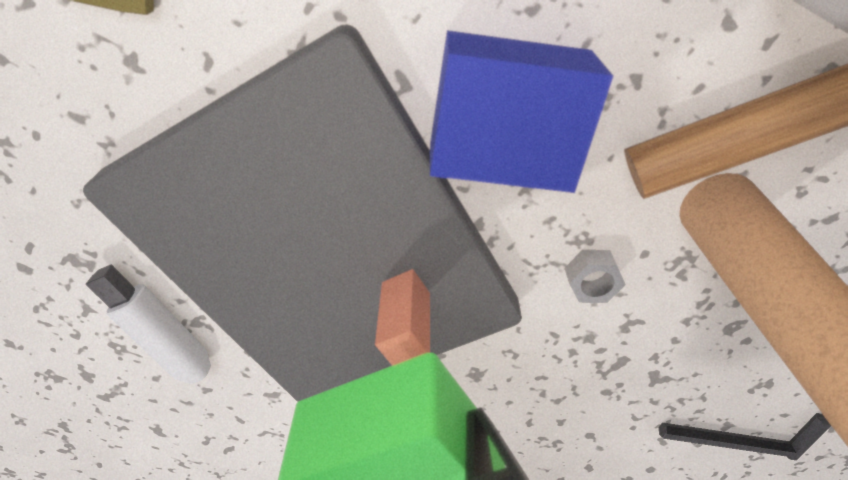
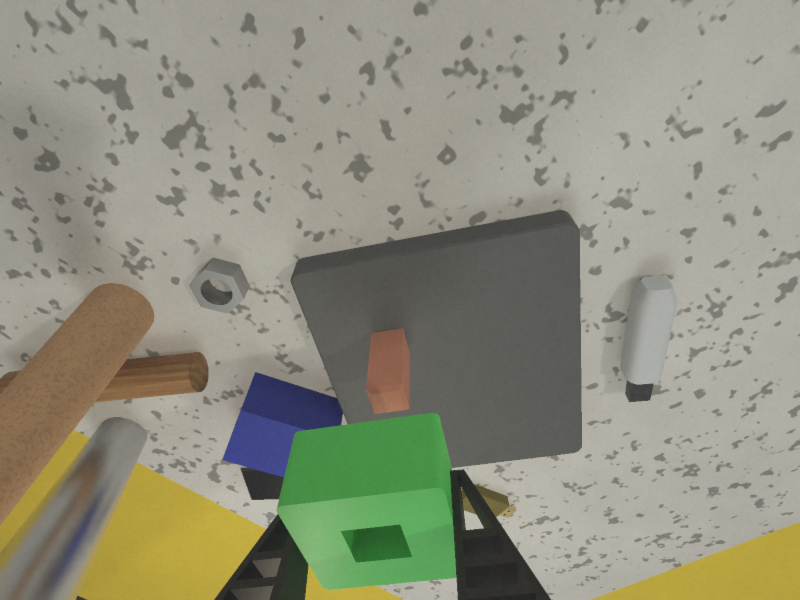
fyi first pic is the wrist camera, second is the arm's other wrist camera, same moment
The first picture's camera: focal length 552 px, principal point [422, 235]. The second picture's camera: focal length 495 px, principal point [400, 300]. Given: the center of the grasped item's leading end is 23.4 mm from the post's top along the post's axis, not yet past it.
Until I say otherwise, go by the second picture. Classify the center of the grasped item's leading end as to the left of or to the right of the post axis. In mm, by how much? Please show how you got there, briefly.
Leading end at [381, 468], post at [388, 402]
Gap along the axis ≈ 23.4 mm
Pushed straight on, it lands at [384, 404]
Its miss has a component of 3.3 px to the left
Scale that way ≈ 3.24 px/mm
Offset = 3.3 / 3.24 = 1.0 mm
=> 1.0 mm left
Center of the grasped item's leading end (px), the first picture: [401, 423]
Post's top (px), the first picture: [402, 354]
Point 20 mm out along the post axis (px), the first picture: [399, 414]
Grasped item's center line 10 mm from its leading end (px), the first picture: [399, 460]
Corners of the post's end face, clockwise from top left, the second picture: [371, 394], [398, 390], [404, 409], [377, 413]
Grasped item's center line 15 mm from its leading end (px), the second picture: [378, 519]
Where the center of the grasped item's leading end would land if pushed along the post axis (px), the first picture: [405, 351]

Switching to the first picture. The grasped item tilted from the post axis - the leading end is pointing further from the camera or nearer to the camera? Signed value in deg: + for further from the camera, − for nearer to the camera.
0
